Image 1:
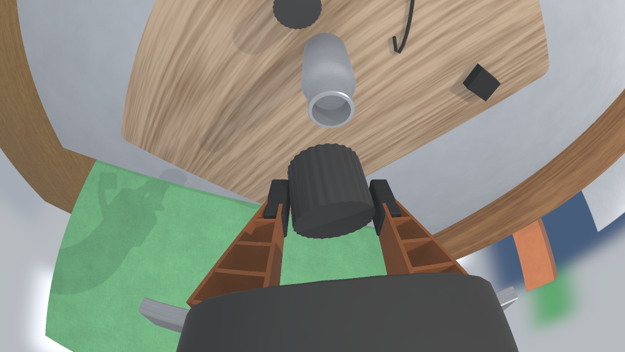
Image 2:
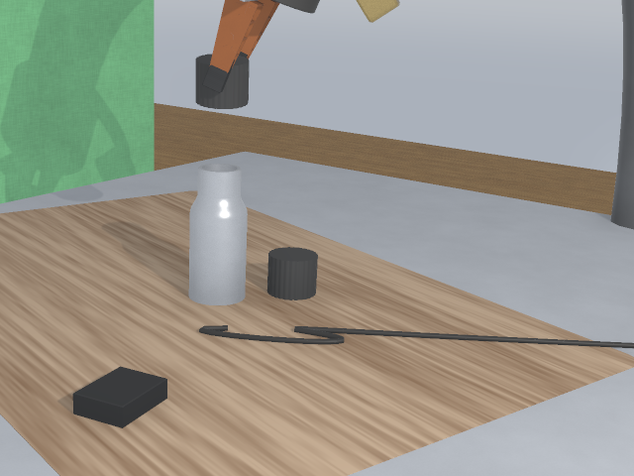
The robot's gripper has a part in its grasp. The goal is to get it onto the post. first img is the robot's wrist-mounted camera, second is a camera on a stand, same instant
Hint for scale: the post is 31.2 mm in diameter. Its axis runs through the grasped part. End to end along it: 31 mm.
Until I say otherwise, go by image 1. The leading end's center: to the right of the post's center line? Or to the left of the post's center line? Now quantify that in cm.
0.65 cm left

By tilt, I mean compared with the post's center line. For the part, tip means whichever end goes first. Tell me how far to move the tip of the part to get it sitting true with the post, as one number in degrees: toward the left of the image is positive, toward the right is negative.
-8°

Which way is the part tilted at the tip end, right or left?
Left

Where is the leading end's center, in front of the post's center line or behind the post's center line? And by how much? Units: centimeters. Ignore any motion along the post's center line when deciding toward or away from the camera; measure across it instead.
0.02 cm behind
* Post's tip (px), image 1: x=331, y=111
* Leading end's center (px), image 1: x=323, y=169
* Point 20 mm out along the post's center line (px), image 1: x=333, y=132
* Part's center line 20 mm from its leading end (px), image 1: x=330, y=202
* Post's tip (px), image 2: x=219, y=167
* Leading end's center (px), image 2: x=222, y=101
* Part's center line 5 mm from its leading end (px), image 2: x=222, y=95
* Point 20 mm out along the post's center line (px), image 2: x=220, y=140
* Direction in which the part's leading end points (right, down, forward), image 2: [-0.05, 0.91, 0.40]
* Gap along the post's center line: 4.66 cm
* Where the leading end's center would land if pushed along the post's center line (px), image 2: x=220, y=165
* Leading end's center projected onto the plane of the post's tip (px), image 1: x=321, y=112

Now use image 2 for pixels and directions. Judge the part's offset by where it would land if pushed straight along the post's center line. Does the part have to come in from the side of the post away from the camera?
Yes

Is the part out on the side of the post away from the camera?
Yes
